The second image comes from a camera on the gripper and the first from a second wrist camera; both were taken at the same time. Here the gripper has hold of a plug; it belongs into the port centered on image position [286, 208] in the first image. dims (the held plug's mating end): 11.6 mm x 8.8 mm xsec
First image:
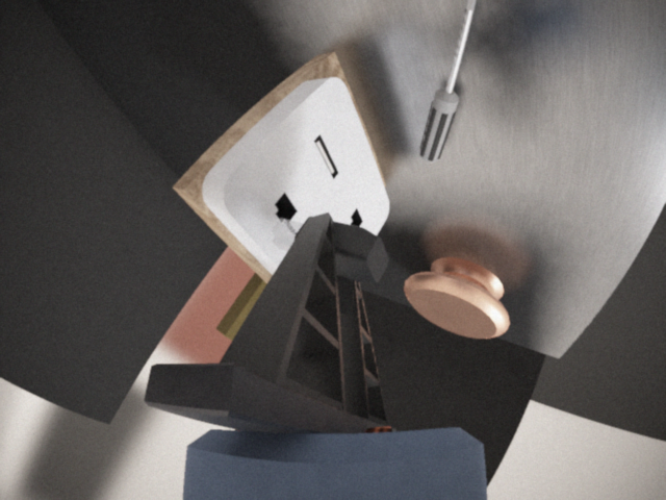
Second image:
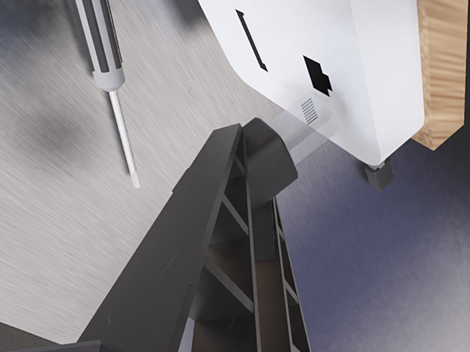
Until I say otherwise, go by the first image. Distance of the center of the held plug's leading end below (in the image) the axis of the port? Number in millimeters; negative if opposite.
10.5

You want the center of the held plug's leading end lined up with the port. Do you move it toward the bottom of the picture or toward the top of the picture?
Up

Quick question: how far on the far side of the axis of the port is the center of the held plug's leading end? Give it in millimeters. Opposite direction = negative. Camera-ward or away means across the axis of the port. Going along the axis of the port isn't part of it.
-6.1

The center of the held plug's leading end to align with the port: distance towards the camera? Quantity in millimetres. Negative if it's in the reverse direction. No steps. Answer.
-6.1

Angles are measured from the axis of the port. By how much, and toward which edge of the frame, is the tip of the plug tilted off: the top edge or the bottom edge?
2° toward the bottom edge

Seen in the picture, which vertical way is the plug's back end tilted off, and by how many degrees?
Up, 2°

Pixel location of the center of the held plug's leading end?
(282, 233)

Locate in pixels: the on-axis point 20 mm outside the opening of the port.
(321, 216)

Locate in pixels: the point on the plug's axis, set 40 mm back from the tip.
(370, 258)

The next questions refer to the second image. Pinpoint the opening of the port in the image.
(316, 76)

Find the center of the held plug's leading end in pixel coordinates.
(324, 112)

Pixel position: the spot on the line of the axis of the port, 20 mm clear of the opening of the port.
(261, 120)

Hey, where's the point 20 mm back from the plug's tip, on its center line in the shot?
(263, 159)

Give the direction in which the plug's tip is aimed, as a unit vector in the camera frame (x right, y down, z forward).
[0.79, -0.61, 0.09]

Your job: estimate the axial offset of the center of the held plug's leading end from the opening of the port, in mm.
8.0 mm

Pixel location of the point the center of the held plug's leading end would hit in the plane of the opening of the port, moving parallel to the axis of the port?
(347, 93)

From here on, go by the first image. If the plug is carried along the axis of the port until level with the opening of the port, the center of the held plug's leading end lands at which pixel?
(269, 229)
